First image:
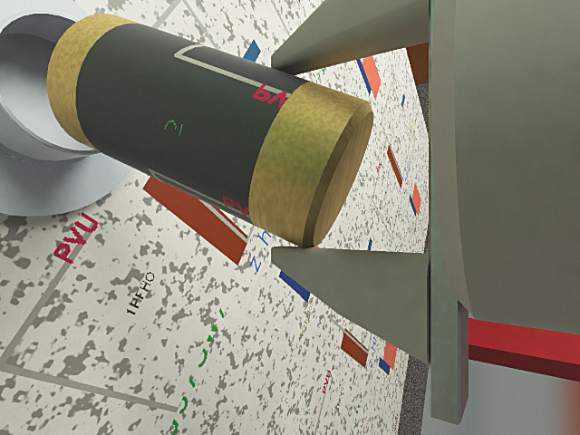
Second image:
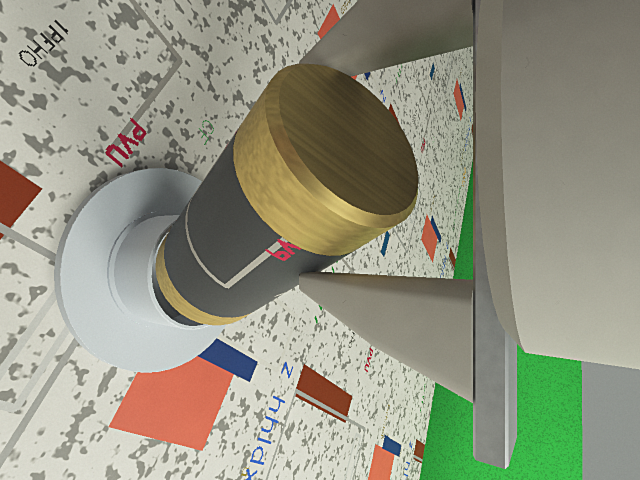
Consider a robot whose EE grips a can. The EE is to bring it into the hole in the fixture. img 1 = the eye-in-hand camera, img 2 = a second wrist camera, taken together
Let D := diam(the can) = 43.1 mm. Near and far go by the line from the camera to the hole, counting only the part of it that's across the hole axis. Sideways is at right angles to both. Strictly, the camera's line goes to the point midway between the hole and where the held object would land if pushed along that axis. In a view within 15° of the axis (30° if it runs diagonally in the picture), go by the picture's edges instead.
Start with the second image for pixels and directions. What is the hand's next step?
Tilt the can's back end 21.4° toward the bottom of the picture and 20.9° away from the viewer, pivoting on its leading end. Shift the can 0.46 cm away from the viewer. Then slide it straight in.
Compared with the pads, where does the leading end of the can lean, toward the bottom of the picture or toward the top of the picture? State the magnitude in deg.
Down, 23.7°
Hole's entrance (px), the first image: [73, 85]
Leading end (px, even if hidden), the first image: [106, 84]
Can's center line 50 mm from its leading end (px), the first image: [230, 135]
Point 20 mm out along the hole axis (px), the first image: [104, 71]
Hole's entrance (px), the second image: [201, 271]
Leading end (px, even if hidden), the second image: [213, 271]
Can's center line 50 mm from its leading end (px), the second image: [275, 212]
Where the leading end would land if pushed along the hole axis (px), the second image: [192, 269]
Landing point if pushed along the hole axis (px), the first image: [87, 91]
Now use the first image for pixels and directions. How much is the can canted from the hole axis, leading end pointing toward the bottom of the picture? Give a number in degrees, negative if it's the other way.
-29.5
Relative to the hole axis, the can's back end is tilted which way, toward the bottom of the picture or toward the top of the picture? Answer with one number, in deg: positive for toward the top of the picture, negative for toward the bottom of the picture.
-29.5
